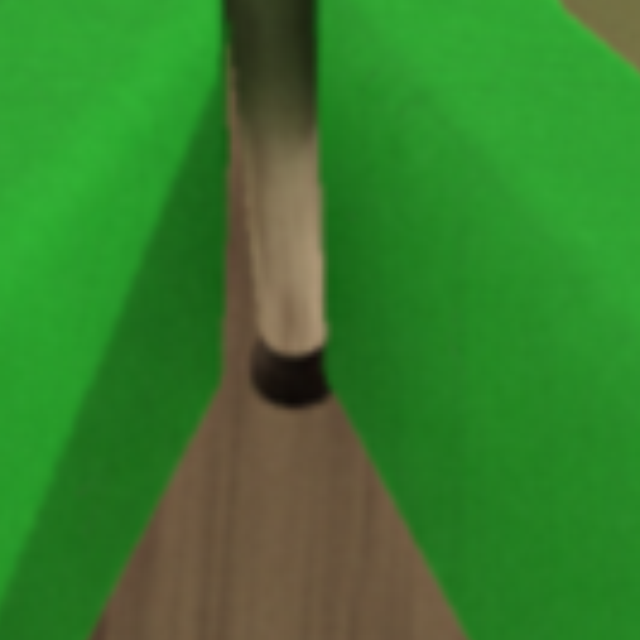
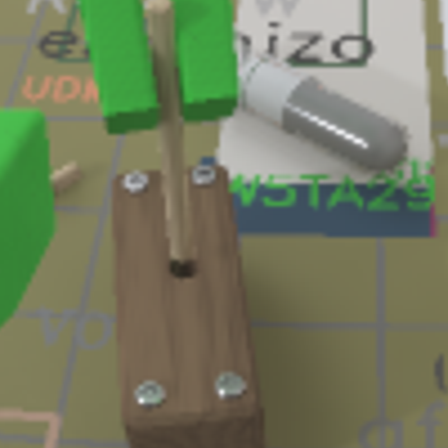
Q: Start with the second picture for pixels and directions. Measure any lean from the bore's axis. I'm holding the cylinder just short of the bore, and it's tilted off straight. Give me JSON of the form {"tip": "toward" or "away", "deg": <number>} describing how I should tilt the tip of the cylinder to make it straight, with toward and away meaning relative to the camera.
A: {"tip": "away", "deg": 4}
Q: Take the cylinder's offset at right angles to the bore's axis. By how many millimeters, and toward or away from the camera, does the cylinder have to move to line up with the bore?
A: 0.7 mm away from the camera.
